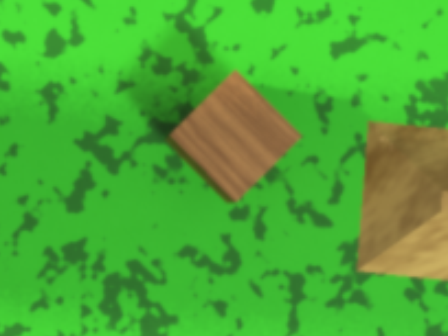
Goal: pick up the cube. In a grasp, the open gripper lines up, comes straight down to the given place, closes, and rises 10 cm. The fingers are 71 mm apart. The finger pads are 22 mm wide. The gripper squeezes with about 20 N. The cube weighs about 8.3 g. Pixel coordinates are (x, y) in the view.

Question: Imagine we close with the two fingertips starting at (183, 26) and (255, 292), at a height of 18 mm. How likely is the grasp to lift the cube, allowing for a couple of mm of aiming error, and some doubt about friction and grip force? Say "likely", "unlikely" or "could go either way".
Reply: likely
